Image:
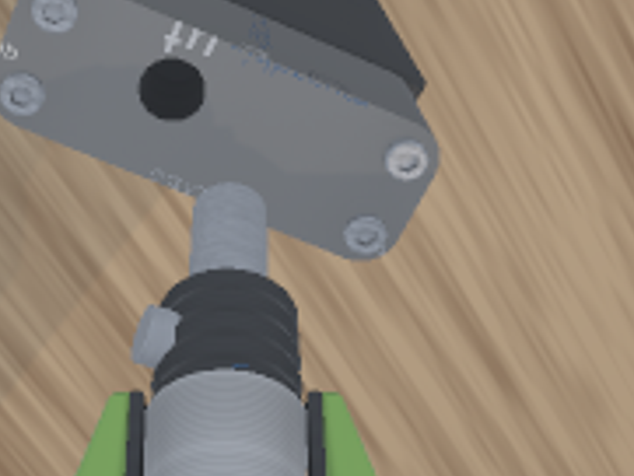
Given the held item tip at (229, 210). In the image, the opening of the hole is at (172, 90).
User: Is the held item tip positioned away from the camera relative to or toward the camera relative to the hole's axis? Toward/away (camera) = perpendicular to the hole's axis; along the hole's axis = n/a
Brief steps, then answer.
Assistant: Tip at (229, 210), hole at (172, 90)
Gap along the axis ≈ 22.7 mm
Pushed straight in, it lands at (229, 144)
Its miss has a component of 51.0 px away from the camera
Scale that way ≈ 6.31 px/mm
Offset = 51.0 / 6.31 = 8.1 mm
=> away

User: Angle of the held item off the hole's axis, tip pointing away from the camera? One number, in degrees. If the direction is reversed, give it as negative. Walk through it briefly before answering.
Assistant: If it were straight, the held item would be seen about 26° from end-on
It's seen about 39° from end-on
Its tail end leans 39 - 26 = 13° away from the camera, so its tip points toward the camera
=> -13

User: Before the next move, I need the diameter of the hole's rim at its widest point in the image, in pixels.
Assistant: 67 px

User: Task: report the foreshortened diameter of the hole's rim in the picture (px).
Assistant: 63 px

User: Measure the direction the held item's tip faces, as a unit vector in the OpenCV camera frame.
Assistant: [0.01, -0.58, 0.82]

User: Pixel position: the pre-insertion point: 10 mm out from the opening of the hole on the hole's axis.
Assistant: (168, 113)

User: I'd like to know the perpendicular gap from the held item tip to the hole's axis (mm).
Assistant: 12.1 mm
